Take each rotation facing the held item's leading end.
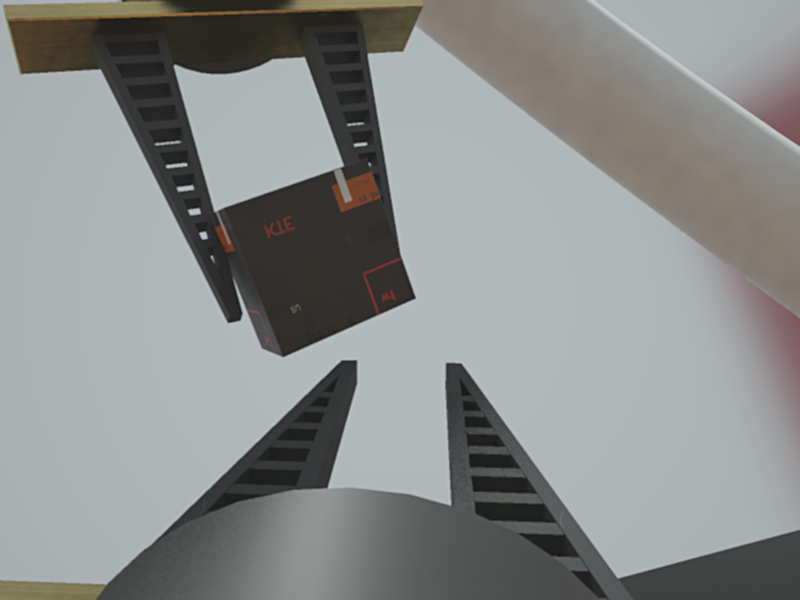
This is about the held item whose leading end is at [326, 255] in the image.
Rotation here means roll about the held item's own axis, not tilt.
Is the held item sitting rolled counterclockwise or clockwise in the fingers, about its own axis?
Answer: counterclockwise

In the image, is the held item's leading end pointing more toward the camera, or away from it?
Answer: toward
